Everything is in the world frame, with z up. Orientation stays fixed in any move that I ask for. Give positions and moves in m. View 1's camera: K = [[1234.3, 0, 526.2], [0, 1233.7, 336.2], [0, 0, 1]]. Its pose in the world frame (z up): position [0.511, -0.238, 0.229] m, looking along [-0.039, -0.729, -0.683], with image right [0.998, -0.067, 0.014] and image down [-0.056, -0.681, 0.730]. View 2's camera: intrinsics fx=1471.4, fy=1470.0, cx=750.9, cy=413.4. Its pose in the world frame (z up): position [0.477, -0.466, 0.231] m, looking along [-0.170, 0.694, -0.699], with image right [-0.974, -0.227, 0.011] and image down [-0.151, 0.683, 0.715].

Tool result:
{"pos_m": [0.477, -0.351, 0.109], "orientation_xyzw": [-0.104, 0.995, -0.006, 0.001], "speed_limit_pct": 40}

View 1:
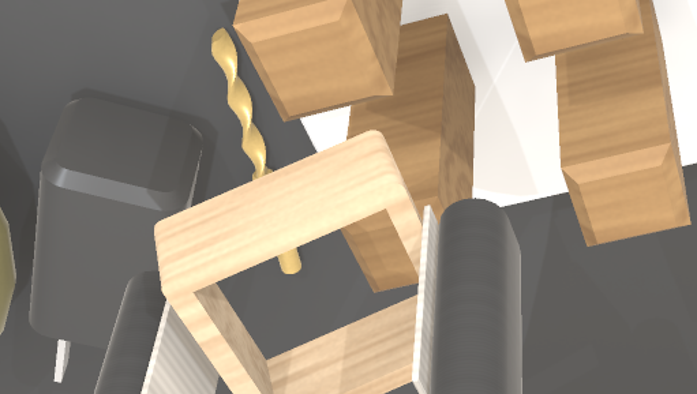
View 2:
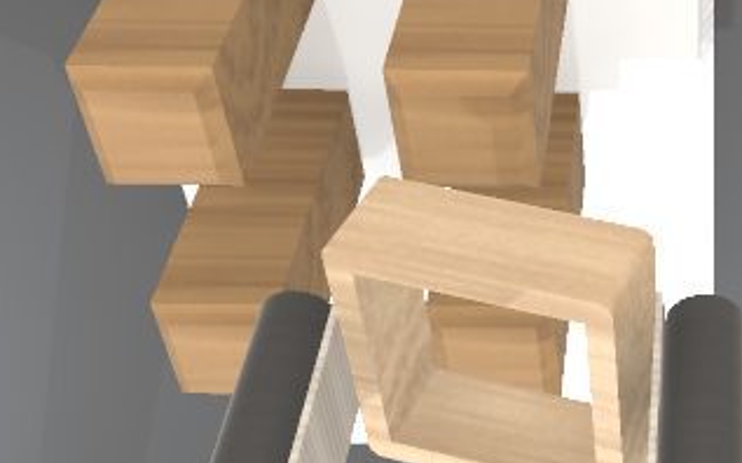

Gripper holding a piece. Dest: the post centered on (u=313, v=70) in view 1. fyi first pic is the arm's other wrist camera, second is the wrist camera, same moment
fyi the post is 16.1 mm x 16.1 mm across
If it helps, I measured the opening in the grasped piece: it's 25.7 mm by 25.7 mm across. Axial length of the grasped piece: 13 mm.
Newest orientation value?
[-0.104, 0.995, -0.006, 0.001]
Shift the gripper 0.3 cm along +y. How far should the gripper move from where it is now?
[0.000, 0.003, 0.000]
